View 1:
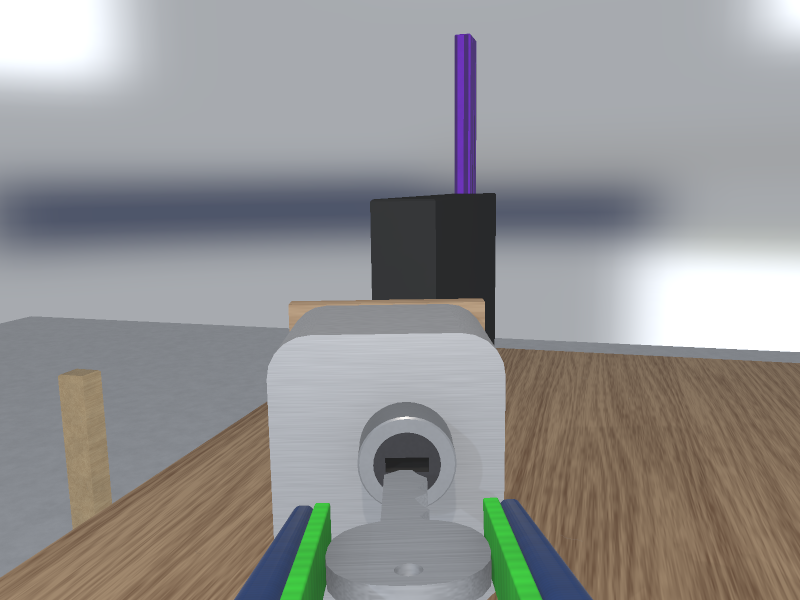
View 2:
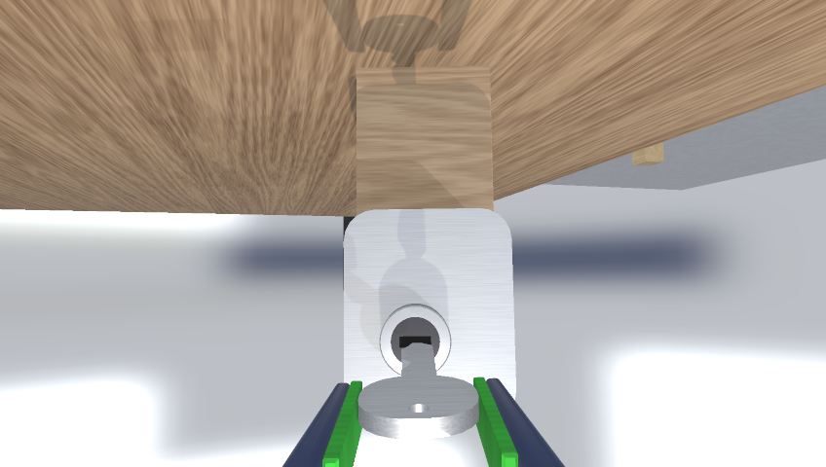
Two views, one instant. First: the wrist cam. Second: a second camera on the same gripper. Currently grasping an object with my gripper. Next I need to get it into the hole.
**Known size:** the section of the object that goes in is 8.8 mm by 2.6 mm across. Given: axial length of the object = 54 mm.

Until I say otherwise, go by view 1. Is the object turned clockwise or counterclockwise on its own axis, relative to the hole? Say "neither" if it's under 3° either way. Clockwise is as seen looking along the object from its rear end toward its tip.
neither
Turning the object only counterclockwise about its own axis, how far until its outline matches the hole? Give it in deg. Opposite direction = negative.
-1
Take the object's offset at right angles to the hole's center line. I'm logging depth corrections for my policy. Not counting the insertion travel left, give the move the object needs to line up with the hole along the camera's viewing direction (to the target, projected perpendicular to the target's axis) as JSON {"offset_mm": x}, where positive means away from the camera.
{"offset_mm": 0.7}
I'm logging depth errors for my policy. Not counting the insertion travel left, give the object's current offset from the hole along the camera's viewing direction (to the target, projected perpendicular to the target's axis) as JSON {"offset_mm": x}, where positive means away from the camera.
{"offset_mm": -0.7}
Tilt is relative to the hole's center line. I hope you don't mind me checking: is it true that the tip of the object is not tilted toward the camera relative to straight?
Yes
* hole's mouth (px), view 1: [407, 464]
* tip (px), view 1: [405, 476]
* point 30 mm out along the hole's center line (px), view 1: [410, 533]
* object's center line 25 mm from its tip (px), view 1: [407, 519]
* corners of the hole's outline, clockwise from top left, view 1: [385, 458], [428, 457], [428, 471], [385, 472]
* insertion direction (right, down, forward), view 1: [-0.01, -0.16, 0.99]
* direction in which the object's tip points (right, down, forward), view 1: [0.00, -0.04, 1.00]
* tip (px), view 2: [416, 347]
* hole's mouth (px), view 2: [415, 341]
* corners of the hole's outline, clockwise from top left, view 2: [399, 336], [431, 336], [431, 347], [399, 347]
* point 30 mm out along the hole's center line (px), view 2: [414, 357]
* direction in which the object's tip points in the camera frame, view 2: [0.00, -0.04, 1.00]
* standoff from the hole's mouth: 0.75 cm
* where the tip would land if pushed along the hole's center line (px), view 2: [416, 344]
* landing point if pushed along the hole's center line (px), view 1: [405, 462]
